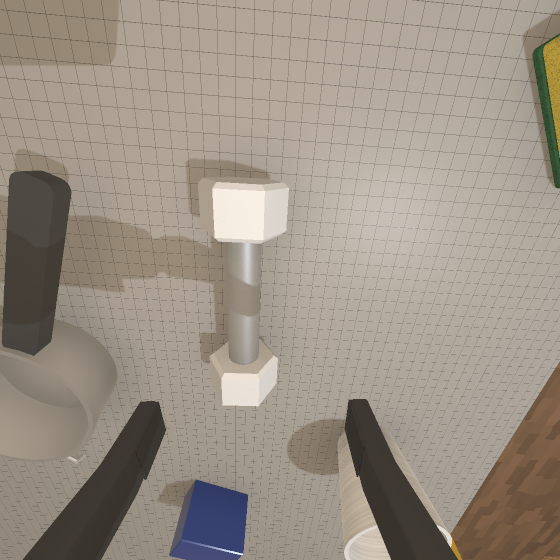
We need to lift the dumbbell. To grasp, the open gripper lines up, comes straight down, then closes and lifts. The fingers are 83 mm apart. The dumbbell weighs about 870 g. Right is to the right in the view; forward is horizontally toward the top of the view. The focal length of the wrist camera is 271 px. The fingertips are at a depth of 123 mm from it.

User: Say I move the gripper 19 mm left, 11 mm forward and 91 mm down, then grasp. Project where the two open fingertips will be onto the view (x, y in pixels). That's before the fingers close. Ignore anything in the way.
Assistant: [180, 299] and [292, 298]

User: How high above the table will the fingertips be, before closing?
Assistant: 22 mm

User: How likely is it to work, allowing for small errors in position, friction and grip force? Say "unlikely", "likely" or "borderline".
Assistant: likely
